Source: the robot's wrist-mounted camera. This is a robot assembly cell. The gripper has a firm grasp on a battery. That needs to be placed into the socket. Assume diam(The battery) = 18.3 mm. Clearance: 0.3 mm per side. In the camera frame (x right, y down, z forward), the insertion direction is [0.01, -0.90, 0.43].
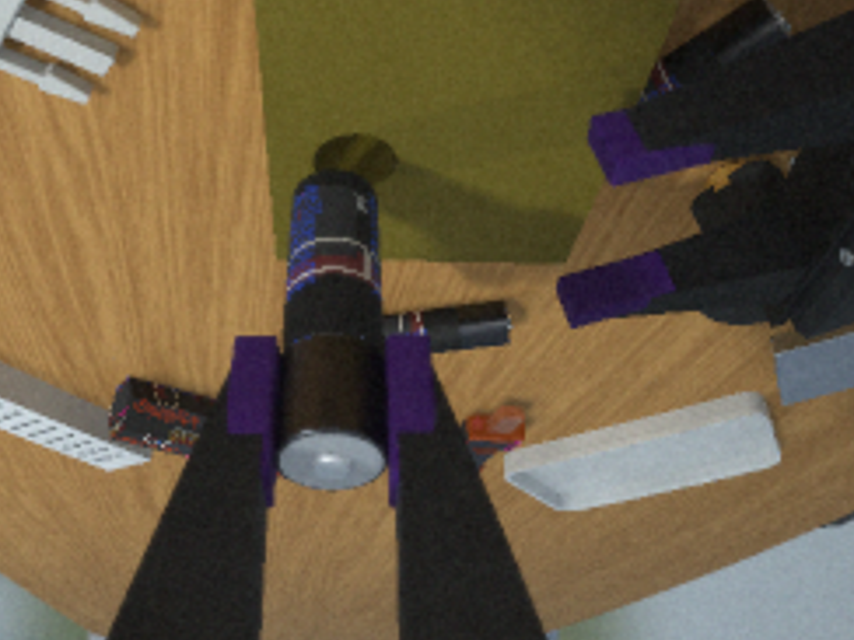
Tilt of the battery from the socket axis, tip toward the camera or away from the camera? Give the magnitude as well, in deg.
away, 13°
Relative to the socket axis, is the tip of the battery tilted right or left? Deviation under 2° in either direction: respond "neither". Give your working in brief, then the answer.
Tip at (334, 202)
50 mm back along its center line: (332, 388)
If it were straight, that would be at (336, 421)
The difference has a component of 2.5 px left
At about 5.68 px/mm, that's 2.5 / 5.68 = 0.4 mm
Its back end leans asin(0.4 / 50) = 0° that way
Answer: neither
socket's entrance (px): (354, 161)
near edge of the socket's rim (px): (354, 133)
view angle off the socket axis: 49°
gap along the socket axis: 12.5 mm
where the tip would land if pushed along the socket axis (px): (334, 158)
